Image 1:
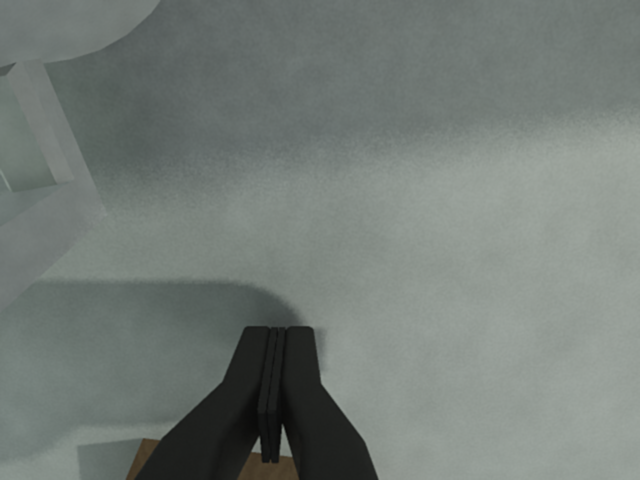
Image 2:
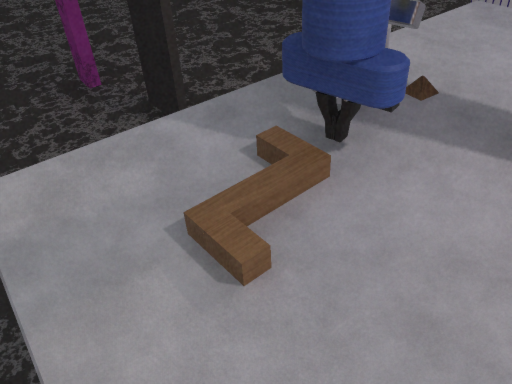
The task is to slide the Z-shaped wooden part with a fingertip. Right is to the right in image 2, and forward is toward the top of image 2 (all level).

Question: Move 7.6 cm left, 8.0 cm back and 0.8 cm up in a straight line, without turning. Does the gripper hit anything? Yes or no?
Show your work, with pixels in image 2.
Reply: Path of the gripper's tip: (336, 136) to (262, 180)
Height above the table: 0.6 cm to 1.4 cm
After 3.9 cm, a finger hits the Z-shaped wooden part at (298, 137).
Answer: Yes
